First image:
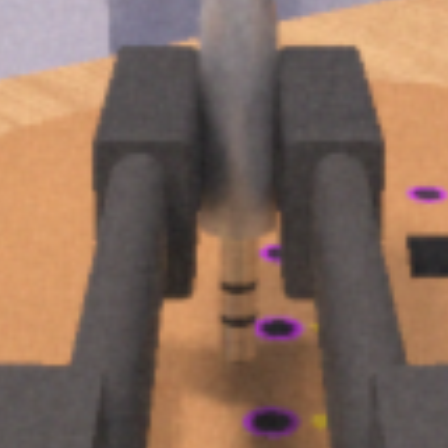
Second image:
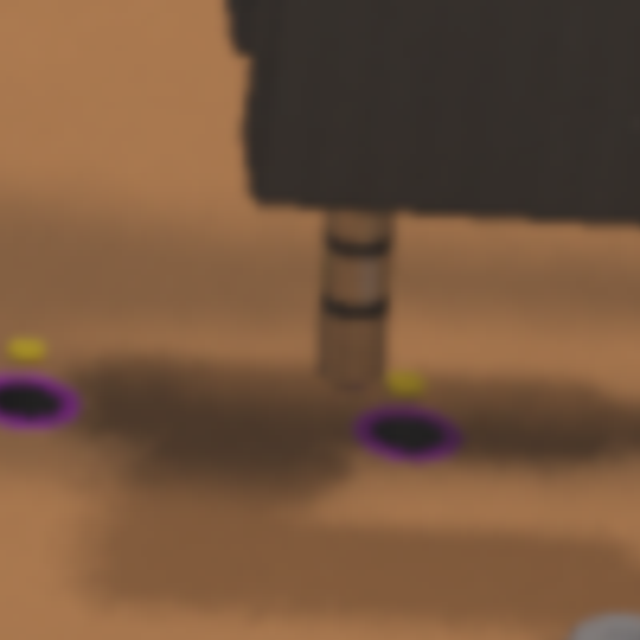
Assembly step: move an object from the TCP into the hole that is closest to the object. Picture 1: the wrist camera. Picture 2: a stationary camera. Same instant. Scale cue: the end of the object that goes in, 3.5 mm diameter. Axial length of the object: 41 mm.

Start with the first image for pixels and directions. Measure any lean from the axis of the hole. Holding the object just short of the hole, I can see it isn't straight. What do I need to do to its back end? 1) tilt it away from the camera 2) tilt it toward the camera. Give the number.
2
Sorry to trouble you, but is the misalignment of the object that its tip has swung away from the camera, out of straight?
No
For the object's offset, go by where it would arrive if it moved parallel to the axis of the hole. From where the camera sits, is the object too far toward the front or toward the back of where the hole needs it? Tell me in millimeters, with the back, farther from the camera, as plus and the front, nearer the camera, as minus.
+3.7 mm
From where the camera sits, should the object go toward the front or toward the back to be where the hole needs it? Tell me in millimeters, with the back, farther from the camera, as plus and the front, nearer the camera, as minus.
-3.7 mm
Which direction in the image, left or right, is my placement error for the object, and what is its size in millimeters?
Left, 3.3 mm
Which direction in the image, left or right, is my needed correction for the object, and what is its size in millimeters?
Right, 3.3 mm
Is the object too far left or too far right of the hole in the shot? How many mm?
Left, 3.3 mm
